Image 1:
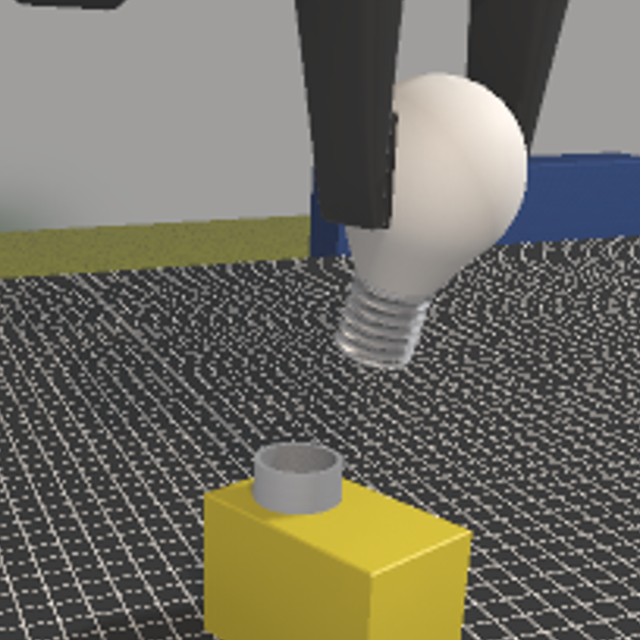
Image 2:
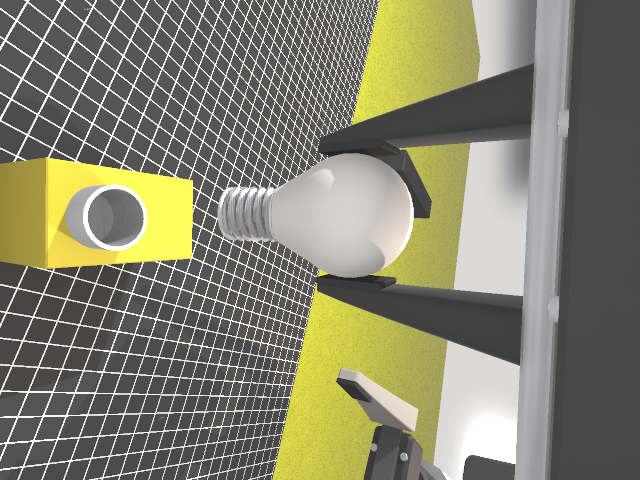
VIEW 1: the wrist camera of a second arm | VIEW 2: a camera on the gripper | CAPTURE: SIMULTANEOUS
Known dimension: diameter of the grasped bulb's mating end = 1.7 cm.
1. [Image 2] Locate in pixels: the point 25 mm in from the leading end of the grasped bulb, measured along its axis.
[307, 215]
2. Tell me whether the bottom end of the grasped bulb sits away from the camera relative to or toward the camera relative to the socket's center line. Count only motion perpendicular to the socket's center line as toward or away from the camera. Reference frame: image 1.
toward
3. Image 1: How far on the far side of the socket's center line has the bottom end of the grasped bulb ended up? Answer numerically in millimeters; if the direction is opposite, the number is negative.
-10.7
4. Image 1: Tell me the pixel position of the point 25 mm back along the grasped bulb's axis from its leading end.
[408, 238]
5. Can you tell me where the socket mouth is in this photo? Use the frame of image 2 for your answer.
[117, 217]
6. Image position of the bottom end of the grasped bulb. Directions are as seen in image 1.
[372, 349]
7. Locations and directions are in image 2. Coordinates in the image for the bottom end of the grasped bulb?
[229, 213]
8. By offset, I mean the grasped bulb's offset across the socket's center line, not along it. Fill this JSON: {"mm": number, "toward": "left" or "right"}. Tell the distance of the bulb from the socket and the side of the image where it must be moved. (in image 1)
{"mm": 14.8, "toward": "left"}
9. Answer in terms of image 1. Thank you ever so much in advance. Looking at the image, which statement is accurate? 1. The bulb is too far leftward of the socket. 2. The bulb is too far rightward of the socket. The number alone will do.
2
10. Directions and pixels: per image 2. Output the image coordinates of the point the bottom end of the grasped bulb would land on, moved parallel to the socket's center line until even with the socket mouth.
[167, 213]
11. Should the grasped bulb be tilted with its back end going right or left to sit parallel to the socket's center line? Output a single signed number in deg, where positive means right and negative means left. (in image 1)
-12.7
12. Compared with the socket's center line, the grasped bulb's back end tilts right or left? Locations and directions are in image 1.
right
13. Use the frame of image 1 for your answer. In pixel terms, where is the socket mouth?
[298, 458]
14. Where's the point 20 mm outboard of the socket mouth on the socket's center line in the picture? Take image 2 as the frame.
[159, 218]
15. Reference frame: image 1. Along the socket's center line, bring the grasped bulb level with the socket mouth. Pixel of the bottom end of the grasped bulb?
[364, 479]
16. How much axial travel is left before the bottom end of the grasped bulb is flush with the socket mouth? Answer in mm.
29.4 mm
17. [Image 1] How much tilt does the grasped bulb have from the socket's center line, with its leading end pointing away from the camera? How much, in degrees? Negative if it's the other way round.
12.0
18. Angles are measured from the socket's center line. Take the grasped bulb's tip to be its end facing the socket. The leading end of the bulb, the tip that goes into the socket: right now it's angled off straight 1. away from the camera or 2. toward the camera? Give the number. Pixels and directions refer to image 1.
1
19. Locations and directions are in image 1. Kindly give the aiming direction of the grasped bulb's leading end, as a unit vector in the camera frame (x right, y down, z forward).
[-0.20, 0.78, 0.59]
